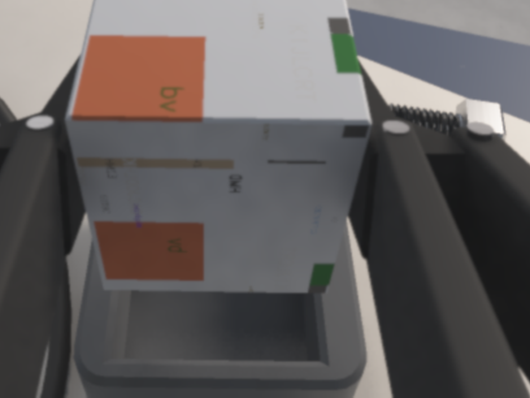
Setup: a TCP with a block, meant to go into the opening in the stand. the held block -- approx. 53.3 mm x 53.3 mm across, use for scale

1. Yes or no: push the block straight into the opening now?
Yes. It's lined up and straight, so guide it straight in.

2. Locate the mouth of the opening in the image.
(216, 257)

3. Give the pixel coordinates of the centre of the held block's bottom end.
(216, 194)

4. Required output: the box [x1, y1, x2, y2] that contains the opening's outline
[110, 175, 321, 359]

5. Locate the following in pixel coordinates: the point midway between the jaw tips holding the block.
(218, 82)

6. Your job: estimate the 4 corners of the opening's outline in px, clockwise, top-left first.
(132, 175), (302, 177), (321, 359), (110, 356)

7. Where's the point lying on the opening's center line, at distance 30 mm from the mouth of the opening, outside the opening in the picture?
(217, 202)

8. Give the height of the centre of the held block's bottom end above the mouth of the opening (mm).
33.9

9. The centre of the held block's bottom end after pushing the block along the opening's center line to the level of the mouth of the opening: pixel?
(215, 257)
